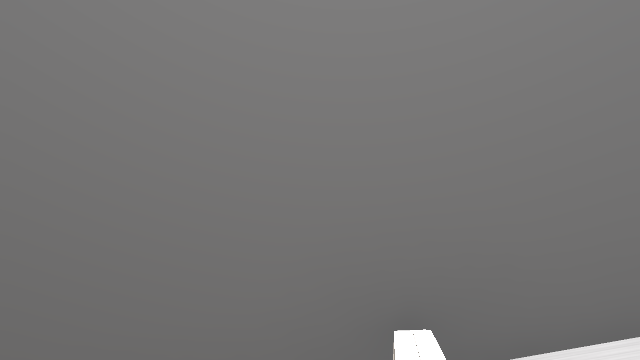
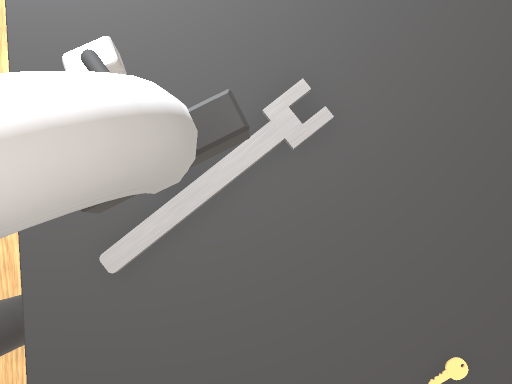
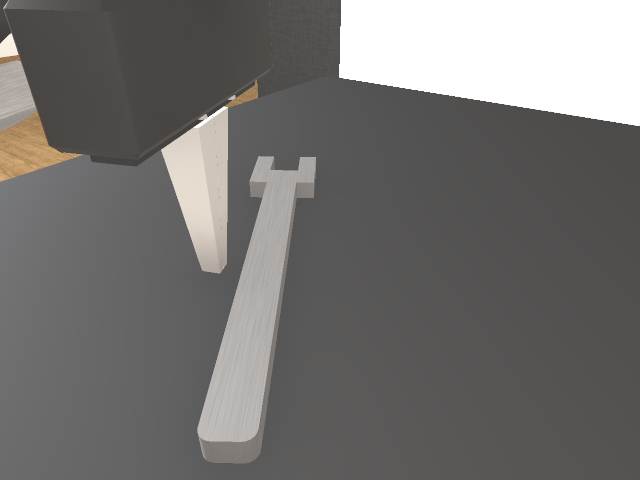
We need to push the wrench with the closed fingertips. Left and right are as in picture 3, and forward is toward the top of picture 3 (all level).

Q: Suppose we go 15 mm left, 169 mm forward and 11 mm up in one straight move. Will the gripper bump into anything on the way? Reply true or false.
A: false
